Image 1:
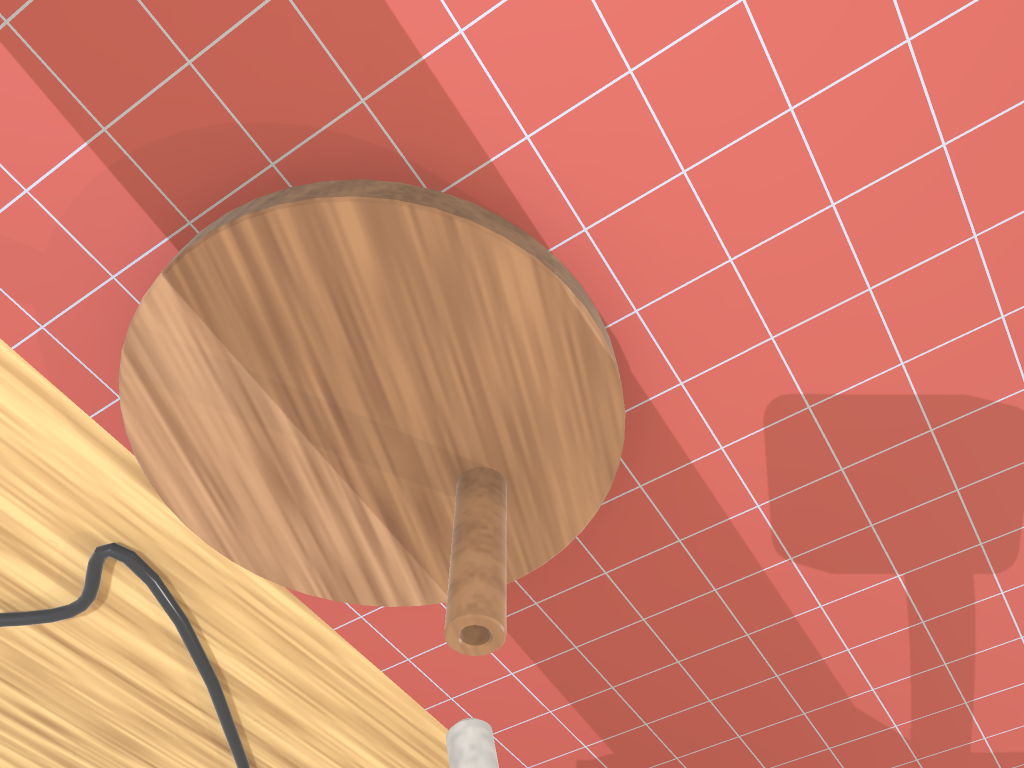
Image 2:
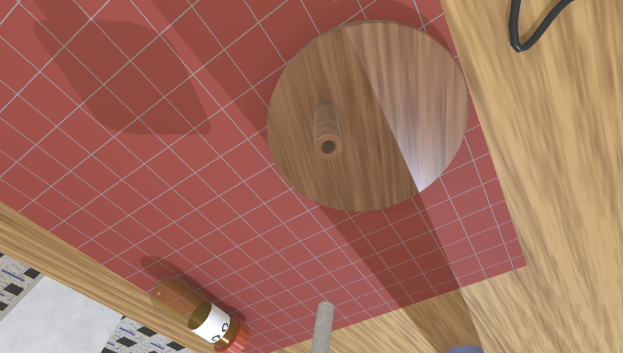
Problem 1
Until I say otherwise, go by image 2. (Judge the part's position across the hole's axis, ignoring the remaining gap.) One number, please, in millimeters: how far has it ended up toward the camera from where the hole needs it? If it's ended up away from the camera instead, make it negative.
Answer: -37.8 mm
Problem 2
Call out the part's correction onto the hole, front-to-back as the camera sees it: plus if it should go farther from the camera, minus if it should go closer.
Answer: -37.8 mm
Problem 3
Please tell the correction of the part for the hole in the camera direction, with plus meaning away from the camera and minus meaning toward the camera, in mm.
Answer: -37.8 mm
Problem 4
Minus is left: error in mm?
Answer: -4.5 mm
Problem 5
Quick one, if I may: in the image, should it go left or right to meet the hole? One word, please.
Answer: right
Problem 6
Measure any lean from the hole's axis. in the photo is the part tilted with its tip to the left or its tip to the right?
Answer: right
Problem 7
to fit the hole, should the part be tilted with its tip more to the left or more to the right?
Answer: left
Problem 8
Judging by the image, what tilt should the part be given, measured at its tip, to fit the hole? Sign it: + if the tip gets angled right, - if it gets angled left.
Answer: -10.5°
